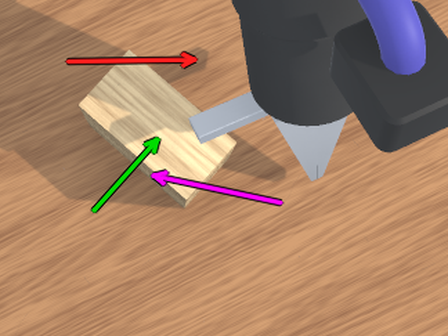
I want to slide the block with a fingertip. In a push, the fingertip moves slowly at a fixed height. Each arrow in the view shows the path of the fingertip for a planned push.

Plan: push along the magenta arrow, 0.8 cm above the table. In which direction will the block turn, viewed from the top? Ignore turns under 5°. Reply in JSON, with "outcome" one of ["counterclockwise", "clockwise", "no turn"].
{"outcome": "clockwise"}
